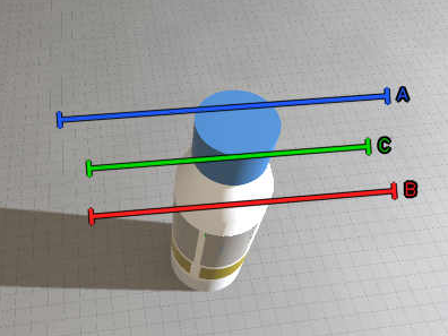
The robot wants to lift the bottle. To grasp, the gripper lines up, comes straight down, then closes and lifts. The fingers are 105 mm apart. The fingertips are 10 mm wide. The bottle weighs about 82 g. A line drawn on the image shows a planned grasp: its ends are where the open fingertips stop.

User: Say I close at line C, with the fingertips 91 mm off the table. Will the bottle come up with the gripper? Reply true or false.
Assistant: true
